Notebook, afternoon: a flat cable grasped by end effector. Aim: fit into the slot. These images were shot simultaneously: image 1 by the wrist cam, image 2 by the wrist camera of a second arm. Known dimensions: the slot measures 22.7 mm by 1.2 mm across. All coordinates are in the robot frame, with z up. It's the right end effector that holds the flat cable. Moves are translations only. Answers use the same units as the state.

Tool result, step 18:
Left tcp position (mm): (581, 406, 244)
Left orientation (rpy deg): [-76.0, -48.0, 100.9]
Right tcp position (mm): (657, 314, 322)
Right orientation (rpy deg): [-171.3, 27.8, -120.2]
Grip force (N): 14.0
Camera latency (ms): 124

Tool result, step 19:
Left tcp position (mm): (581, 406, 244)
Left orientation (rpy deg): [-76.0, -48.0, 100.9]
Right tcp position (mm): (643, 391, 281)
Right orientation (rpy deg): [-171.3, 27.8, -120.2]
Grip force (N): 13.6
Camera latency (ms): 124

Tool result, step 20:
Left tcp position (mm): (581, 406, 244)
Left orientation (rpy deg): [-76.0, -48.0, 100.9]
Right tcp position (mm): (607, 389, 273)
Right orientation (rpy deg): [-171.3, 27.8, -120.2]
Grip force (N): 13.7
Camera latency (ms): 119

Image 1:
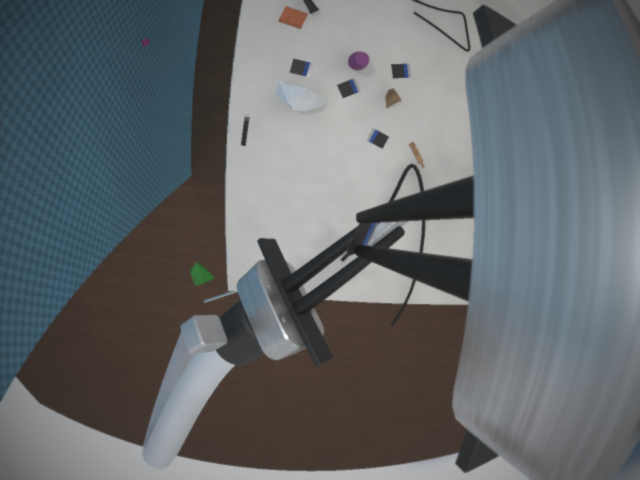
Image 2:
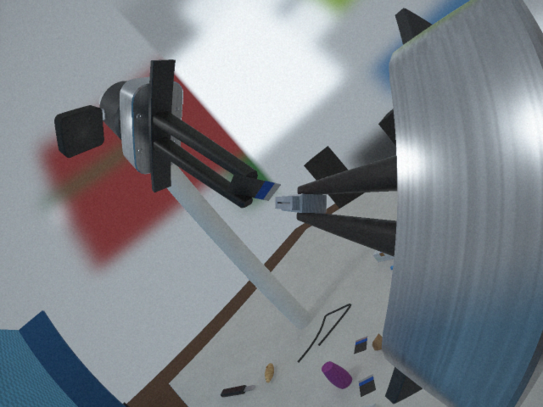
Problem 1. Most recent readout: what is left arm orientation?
[-76.0, -48.0, 100.9]
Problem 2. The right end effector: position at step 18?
(657, 314, 322)
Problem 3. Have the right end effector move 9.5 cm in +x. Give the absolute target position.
(702, 389, 273)
